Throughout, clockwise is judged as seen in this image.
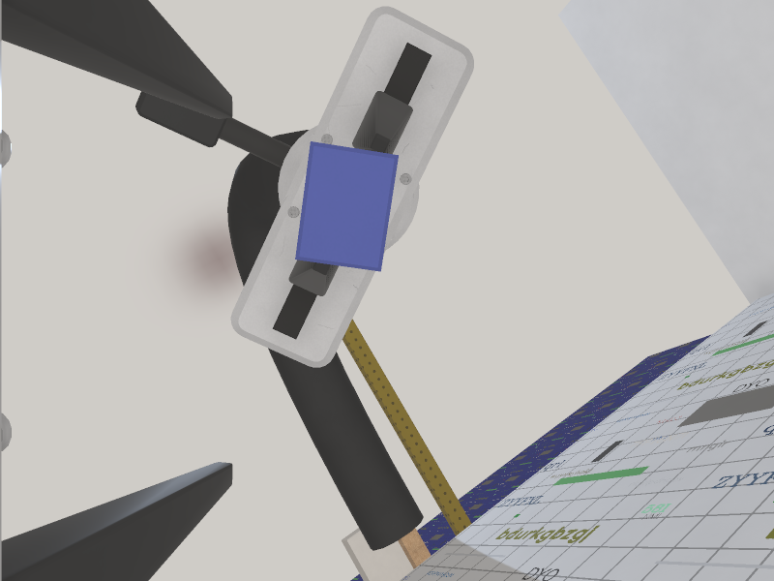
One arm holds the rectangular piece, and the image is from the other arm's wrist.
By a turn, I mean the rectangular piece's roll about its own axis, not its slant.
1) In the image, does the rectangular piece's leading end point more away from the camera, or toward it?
toward

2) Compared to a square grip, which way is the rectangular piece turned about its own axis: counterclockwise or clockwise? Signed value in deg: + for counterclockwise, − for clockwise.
17

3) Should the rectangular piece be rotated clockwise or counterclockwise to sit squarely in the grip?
clockwise
